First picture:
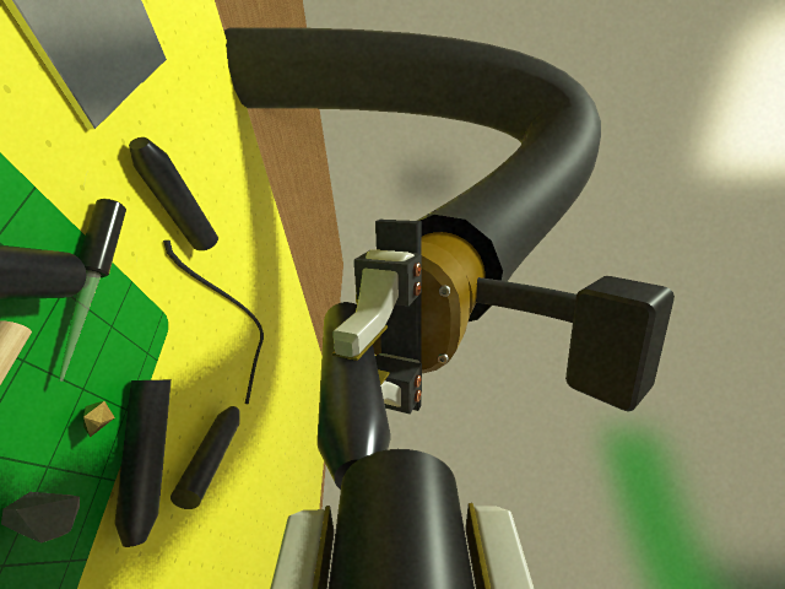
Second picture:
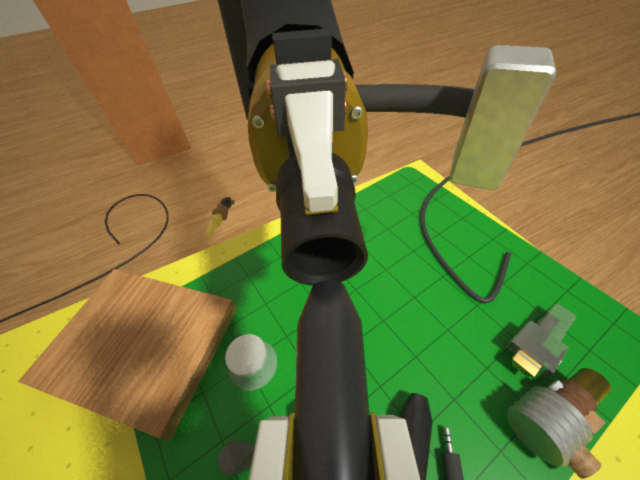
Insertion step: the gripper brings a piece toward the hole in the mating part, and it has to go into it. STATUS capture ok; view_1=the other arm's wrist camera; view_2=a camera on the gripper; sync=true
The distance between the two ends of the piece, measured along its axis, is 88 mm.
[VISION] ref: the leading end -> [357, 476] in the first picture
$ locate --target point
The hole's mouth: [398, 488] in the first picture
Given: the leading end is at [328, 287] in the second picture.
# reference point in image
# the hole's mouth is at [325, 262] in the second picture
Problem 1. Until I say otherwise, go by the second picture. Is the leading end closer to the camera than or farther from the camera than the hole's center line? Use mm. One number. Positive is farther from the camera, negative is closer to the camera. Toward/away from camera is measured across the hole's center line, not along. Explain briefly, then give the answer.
The second picture: leading end at [328, 287], hole at [325, 262]
The first picture: leading end at [357, 476], hole at [398, 488]
Let g be the gap along the axis, d the offset away from the second picture's camera, and s the offset to the right in the second picture
s ≈ 0.0 mm
In the second picture it looks 8.4 mm out along the axis: 0.81 g + 0.58 d = 8.4
In the first picture it looks -10.3 mm across the axis (right is positive): -1.0 d + 0.05 s = -10.3
Solving: g = 3.0 mm, d = 10.3 mm
=> 10.3

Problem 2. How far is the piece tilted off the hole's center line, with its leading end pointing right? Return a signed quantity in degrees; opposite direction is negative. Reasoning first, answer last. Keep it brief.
Leading end at [328, 287]
30 mm back along its center line: [331, 385]
If it were straight, that would be at [341, 381]
The difference has a component of 11.1 px left
At about 3.56 px/mm, that's 11.1 / 3.56 = 3.1 mm
Its back end leans asin(3.1 / 30) = 6° that way, so its leading end points right
=> 6

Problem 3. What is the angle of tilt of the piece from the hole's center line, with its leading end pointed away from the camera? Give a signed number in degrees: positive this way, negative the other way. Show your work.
If it were straight, the piece would be seen about 59° from end-on
It's seen about 67° from end-on
Its back end leans 67 - 59 = 8° farther from the camera, so its leading end points closer to the camera
=> -8
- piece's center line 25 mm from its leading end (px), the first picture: [352, 410]
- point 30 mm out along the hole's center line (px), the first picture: [396, 399]
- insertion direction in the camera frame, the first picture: [0.01, 0.46, -0.89]
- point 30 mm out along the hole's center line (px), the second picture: [338, 358]
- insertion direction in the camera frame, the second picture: [-0.10, -0.76, 0.64]
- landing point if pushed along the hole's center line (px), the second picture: [327, 279]
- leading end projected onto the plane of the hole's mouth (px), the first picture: [356, 487]
